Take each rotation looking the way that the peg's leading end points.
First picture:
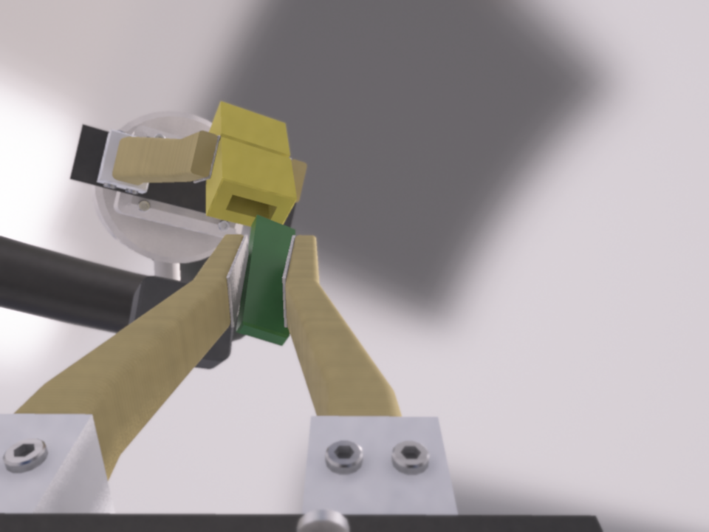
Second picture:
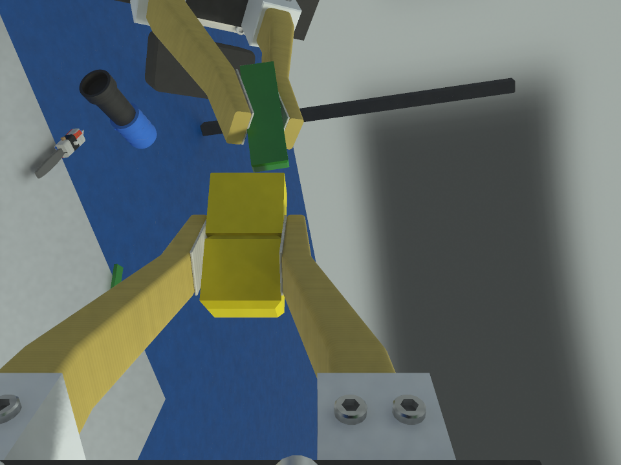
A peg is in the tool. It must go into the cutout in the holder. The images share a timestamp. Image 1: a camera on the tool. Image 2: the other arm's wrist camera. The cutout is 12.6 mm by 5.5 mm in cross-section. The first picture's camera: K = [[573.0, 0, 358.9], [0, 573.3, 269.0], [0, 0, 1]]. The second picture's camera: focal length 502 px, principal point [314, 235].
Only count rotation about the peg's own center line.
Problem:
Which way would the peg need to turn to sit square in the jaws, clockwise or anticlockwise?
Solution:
Anticlockwise
